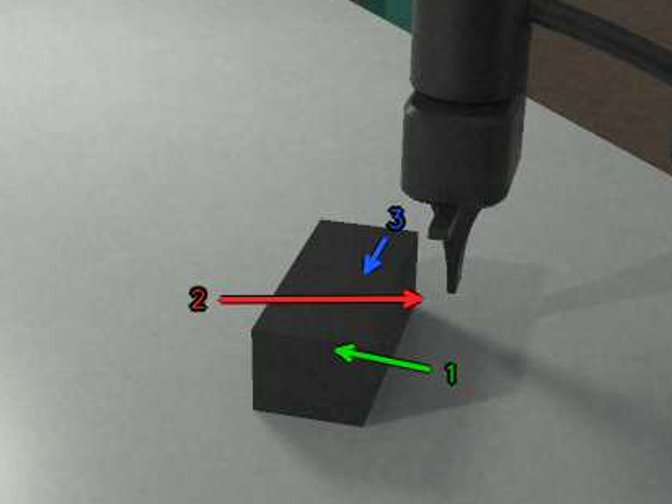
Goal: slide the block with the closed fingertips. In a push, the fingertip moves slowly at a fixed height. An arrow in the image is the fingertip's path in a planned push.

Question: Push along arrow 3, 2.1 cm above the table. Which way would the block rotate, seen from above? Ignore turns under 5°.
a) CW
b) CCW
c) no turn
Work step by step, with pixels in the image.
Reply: The push goes from (384, 239) to (366, 270).
In the image, it goes mostly down.
The center of mass is at (340, 316).
The push's line passes through the center of mass.
Pushing down, through the center of mass, slides it with almost no turn.
Answer: c
